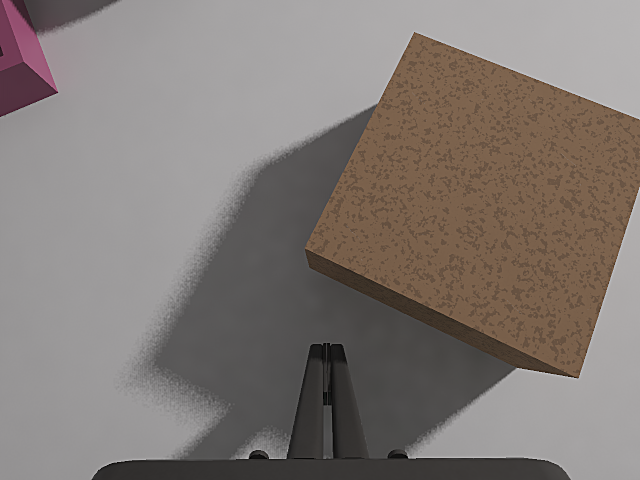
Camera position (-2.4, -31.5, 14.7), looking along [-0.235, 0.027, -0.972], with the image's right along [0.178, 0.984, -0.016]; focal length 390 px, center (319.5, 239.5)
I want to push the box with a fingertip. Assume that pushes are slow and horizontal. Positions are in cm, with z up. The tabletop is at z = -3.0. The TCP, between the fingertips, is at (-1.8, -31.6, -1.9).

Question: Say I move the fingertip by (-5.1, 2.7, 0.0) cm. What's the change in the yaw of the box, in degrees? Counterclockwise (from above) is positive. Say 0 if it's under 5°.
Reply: -18

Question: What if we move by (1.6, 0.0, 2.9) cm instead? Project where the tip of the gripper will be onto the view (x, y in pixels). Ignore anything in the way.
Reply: (335, 403)
